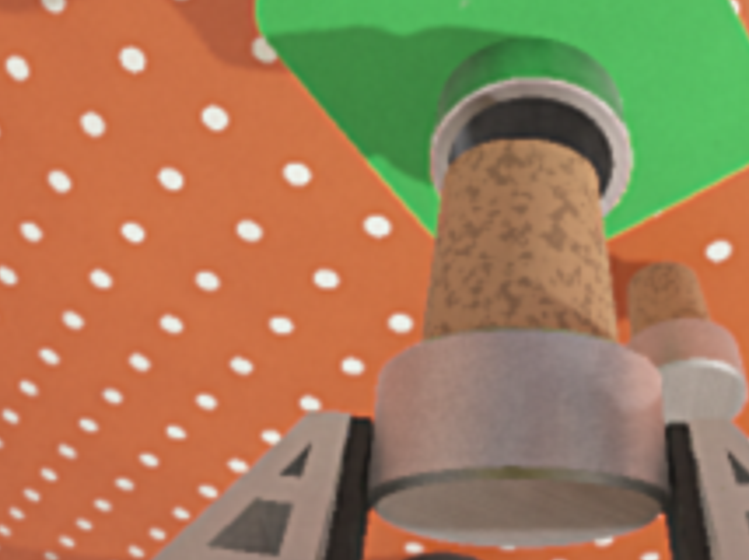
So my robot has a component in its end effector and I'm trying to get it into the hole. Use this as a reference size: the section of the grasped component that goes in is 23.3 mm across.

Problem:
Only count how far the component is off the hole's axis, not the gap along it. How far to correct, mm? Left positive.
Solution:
-1.5 mm
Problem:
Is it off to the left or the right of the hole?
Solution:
left
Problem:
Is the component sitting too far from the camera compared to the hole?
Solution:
No
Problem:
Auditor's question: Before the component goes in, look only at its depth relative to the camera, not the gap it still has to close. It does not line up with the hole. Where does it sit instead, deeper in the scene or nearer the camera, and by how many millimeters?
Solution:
Nearer the camera, 2.8 mm
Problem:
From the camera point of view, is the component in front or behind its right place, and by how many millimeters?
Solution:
In front, 2.8 mm
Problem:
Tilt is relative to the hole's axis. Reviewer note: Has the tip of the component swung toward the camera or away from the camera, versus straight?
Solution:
The tip has swung 18° toward the camera.
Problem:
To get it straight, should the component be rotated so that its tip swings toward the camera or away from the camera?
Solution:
Away from the camera
